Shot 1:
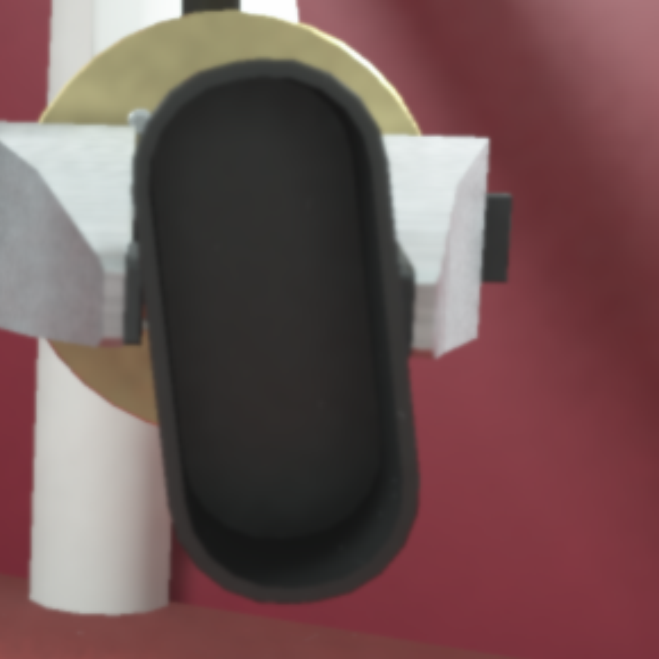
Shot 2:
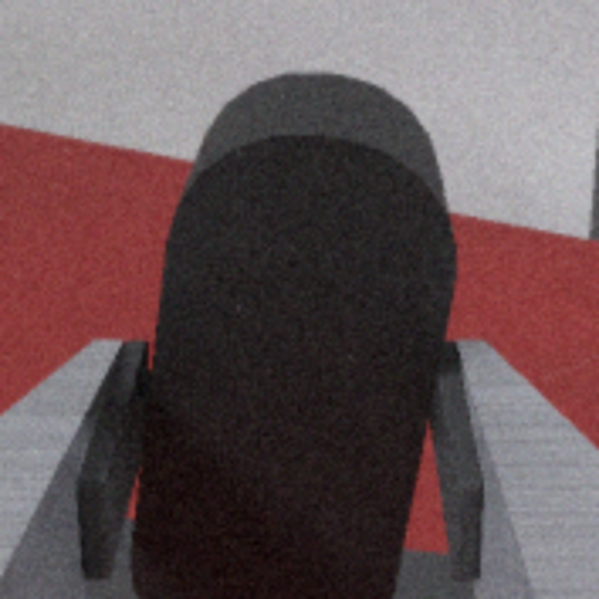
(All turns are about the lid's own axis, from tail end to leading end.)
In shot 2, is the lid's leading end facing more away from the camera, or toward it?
away
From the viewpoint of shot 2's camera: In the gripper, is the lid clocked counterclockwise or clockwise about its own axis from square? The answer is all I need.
clockwise
